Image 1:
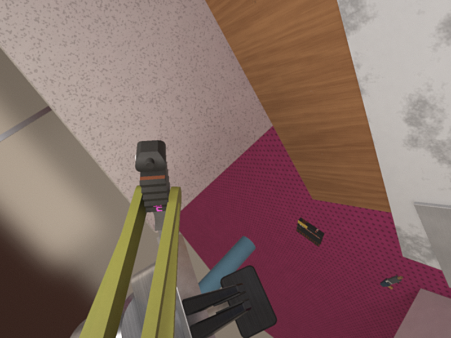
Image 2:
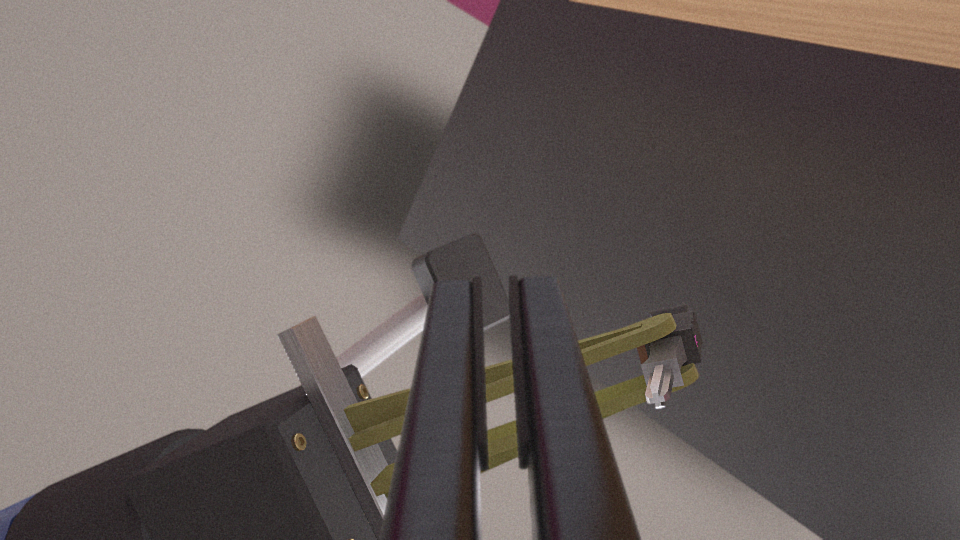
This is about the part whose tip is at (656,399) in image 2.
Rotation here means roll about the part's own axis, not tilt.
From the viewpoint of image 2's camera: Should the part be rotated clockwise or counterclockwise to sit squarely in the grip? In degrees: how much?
9° counterclockwise

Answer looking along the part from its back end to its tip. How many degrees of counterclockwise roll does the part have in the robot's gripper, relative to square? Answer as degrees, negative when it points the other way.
9

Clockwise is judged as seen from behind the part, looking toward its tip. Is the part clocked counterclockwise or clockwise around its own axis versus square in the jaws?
counterclockwise

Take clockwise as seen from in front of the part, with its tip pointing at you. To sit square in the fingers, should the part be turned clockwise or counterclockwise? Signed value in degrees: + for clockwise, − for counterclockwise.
-9
